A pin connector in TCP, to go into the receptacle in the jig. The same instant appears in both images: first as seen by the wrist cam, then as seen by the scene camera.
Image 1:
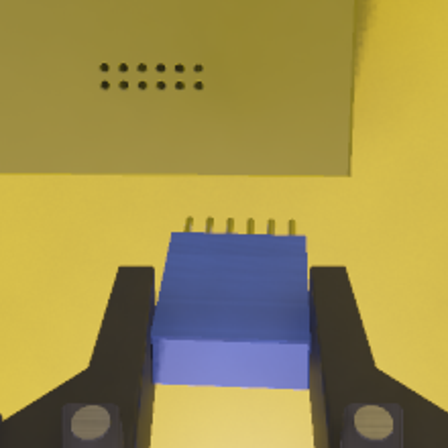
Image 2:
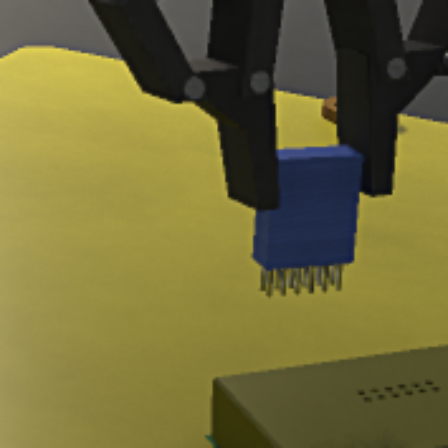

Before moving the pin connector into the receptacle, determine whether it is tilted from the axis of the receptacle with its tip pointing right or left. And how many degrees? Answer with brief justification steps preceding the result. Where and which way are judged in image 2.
Tip at [300, 290]
30 mm back along its center line: [310, 165]
If it were straight, that would be at [306, 166]
The difference has a component of 3.8 px right
At about 4.44 px/mm, that's 3.8 / 4.44 = 0.9 mm
Its tail end leans asin(0.9 / 30) = 2° that way, so its tip points left
Answer: Left, 2°
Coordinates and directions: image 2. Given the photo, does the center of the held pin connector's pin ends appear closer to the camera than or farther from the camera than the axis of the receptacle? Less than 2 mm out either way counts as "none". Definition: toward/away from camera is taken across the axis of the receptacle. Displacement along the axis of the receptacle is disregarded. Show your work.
Image 2: tip at [300, 290], receptacle at [398, 390]
Image 1: tip at [240, 230], receptacle at [151, 76]
Let g be the gap along the axis, d the offset away from image 2's camera, and s the offset to the right in image 2
s ≈ -24.0 mm
In image 2 it looks 21.6 mm out along the axis: 0.91 g + 0.42 d + 0.01 s = 21.6
In image 1 it looks 21.7 mm out along the axis: 0.4 g + 0.9 d - 0.19 s = 21.7
Solving: g = 19.1 mm, d = 10.5 mm
Answer: Farther
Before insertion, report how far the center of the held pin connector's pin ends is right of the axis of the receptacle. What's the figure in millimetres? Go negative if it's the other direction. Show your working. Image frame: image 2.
Tip at [300, 290], receptacle at [398, 390]
Gap along the axis ≈ 19.3 mm
Pushed straight in, it lands at [296, 366]
Its miss has a component of 103.3 px left
Scale that way ≈ 4.3 px/mm
Offset = 103.3 / 4.3 = 24.0 mm
Answer: -24.0
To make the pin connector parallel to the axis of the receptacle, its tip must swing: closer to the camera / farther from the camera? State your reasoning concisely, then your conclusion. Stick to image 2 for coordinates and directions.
If it were straight, the pin connector would be seen about 68° from end-on
It's seen about 69° from end-on
Its tail end leans 69 - 68 = 1° farther from the camera, so its tip points closer to the camera
Answer: Farther
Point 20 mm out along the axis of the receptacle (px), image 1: [139, 124]
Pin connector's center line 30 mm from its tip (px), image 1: [231, 348]
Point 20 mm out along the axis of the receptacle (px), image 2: [404, 310]
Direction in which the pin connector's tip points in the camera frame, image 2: [-0.07, 0.92, 0.39]
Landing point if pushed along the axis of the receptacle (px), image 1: [241, 174]
